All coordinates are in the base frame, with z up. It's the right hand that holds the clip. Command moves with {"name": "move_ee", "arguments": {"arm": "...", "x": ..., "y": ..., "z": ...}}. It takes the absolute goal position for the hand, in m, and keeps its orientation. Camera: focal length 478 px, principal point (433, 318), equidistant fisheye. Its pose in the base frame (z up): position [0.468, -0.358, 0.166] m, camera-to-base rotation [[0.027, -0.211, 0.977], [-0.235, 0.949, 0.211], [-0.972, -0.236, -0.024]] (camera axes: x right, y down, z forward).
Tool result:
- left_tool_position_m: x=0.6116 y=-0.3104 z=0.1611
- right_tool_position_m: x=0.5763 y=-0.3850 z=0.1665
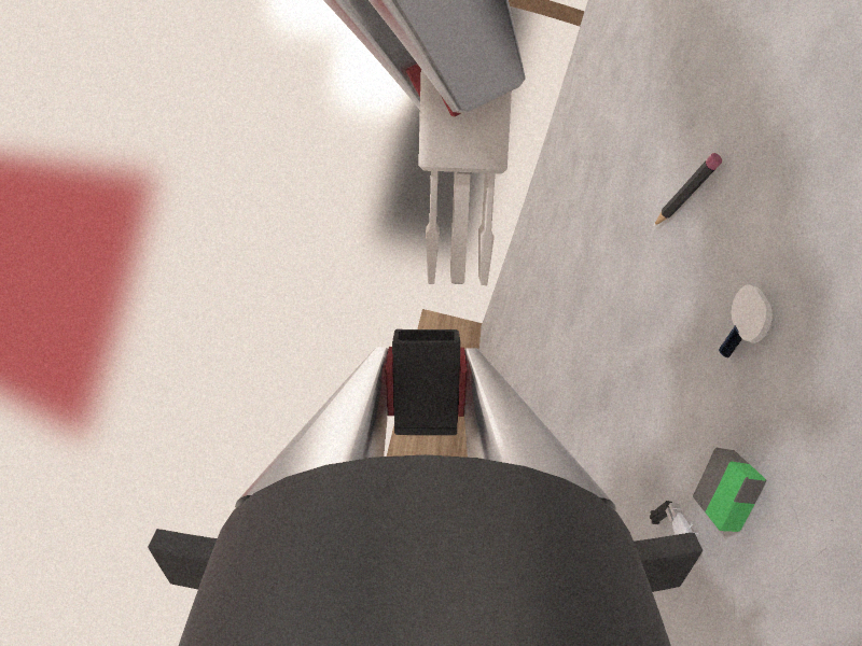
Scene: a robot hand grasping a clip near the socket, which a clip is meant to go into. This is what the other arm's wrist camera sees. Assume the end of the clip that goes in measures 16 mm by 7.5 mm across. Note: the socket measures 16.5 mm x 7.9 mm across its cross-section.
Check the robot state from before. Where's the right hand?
x=0.5763 y=-0.3850 z=0.1665
